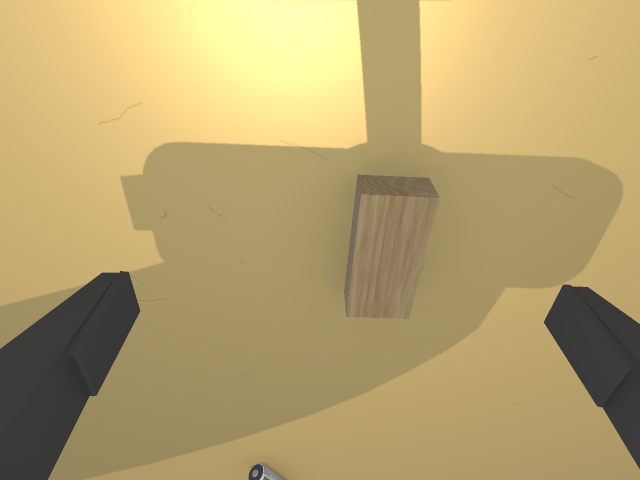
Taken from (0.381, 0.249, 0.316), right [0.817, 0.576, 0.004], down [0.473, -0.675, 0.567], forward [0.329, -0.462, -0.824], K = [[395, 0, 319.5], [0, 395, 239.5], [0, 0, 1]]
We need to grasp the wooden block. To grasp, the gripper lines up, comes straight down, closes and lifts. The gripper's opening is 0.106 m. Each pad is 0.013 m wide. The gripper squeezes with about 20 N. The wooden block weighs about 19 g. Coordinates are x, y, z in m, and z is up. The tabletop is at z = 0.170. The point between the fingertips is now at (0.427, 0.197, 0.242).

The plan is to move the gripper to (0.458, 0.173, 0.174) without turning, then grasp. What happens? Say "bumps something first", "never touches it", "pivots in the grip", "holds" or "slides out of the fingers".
holds

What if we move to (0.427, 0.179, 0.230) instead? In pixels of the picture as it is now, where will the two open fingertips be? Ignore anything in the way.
(129, 301) and (483, 311)

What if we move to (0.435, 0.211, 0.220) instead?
(209, 220) and (573, 232)

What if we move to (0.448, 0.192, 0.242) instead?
(205, 335) and (586, 345)

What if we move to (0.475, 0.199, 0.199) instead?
(304, 265) and (579, 273)

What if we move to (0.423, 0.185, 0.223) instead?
(132, 267) and (481, 278)

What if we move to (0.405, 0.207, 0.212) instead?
(112, 165) and (483, 178)
